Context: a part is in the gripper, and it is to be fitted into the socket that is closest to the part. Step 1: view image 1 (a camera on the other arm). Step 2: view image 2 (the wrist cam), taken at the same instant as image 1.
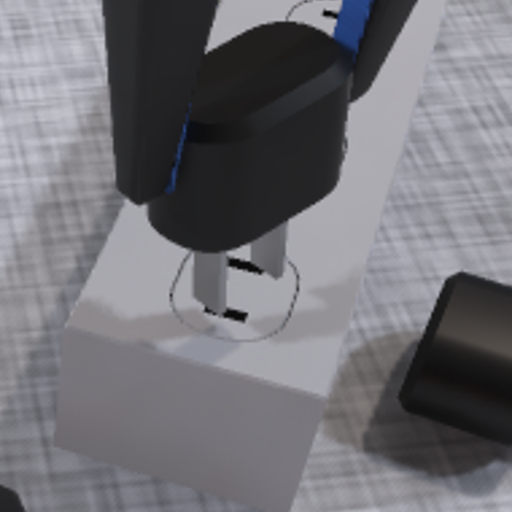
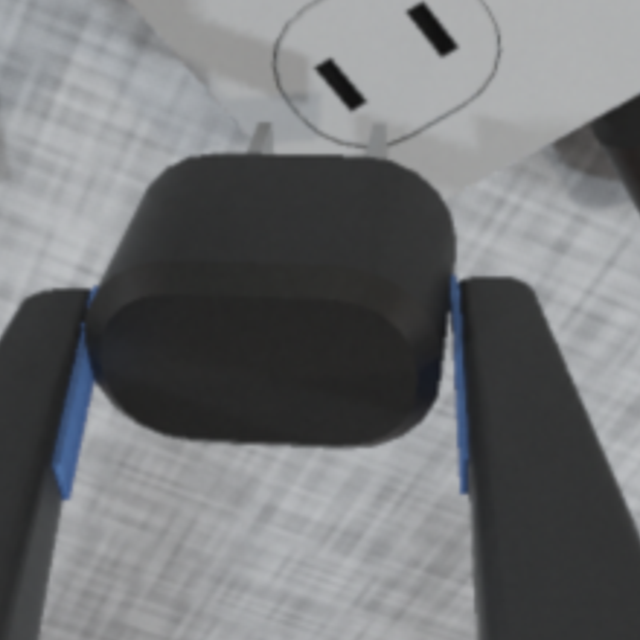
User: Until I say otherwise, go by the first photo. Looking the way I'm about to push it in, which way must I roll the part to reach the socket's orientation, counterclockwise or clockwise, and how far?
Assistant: Counterclockwise, 33°.
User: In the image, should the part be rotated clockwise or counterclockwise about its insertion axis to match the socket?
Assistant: counterclockwise
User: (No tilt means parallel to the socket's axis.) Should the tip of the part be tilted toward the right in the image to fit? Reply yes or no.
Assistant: no
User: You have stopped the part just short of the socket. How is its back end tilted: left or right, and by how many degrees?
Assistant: Left, 7°
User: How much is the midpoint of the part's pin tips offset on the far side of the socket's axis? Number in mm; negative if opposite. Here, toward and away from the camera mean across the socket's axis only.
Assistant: -9.2
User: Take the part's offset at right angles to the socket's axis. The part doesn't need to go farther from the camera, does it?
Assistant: Yes, it does.
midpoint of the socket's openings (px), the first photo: (234,288)
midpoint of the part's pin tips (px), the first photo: (237,288)
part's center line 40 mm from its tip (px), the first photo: (248,84)
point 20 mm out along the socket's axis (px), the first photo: (254,201)
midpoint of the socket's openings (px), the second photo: (386,57)
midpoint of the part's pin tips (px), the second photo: (324,146)
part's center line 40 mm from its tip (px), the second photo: (260,356)
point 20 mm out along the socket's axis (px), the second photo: (381,153)
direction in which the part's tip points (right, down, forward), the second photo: [0.09, -0.52, 0.85]
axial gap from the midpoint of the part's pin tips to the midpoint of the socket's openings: 8.9 mm
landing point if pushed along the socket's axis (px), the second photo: (328,104)
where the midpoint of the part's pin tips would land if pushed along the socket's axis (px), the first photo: (229,325)
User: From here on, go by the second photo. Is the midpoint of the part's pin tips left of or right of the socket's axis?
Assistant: left
